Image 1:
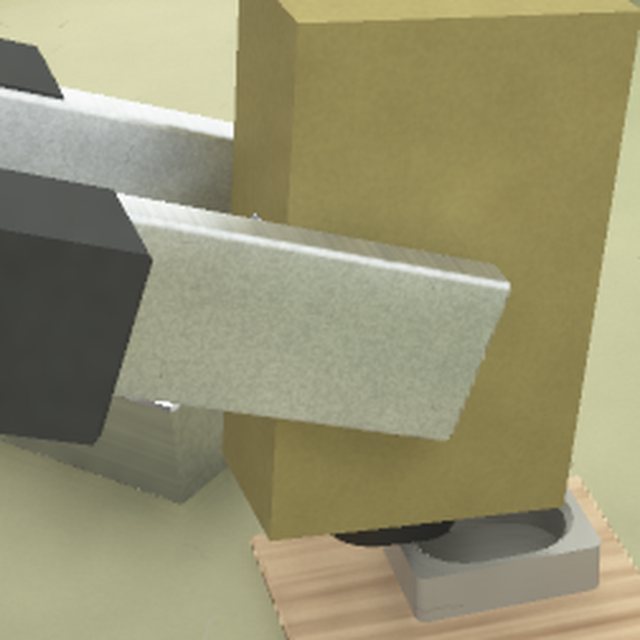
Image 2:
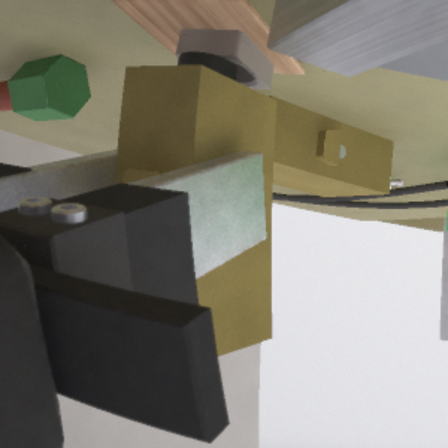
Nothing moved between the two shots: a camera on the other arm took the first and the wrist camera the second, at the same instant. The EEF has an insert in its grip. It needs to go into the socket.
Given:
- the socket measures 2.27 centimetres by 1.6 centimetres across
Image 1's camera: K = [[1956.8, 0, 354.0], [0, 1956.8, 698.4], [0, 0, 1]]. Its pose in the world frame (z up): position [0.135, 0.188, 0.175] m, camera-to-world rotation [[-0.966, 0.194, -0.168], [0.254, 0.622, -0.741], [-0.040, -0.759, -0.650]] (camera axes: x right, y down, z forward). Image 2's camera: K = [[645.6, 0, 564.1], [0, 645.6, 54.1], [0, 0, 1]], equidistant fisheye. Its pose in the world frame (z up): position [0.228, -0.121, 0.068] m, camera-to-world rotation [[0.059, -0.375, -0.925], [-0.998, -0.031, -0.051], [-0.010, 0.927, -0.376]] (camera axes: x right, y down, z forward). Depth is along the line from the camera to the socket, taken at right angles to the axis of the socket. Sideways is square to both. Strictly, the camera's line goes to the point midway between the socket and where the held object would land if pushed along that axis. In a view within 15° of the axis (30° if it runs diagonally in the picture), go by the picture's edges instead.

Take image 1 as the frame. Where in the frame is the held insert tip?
(387, 520)
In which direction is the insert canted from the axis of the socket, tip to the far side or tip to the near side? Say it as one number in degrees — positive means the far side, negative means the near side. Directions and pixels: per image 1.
-4.0
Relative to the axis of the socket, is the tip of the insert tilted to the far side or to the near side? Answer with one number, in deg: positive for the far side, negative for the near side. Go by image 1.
-4.0
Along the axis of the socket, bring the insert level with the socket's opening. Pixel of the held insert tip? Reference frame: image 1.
(387, 531)
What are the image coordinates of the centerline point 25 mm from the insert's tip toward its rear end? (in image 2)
(200, 153)
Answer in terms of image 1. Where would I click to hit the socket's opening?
(488, 521)
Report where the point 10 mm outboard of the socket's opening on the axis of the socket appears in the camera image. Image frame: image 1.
(489, 463)
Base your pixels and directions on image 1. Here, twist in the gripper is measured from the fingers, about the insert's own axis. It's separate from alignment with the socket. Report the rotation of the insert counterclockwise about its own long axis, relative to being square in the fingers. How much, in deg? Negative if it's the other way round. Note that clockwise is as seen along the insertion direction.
-0.2
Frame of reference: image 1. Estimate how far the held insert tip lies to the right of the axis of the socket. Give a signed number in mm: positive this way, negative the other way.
-14.5
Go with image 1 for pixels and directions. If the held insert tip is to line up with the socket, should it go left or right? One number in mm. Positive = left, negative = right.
-14.5
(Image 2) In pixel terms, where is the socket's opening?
(224, 72)
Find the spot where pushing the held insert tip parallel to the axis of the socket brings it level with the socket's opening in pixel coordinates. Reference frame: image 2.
(210, 54)
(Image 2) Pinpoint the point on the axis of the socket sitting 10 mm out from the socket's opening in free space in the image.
(218, 105)
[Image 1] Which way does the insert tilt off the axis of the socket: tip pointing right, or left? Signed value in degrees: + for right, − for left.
-6.3
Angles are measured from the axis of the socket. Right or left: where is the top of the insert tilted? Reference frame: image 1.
right
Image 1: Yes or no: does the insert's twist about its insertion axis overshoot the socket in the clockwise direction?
No
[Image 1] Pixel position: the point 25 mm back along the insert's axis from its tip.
(402, 363)
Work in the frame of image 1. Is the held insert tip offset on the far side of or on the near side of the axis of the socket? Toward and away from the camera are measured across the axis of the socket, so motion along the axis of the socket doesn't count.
Near side
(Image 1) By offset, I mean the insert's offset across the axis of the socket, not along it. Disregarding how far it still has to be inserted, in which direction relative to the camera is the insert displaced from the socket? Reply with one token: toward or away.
toward
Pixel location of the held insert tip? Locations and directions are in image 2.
(208, 60)
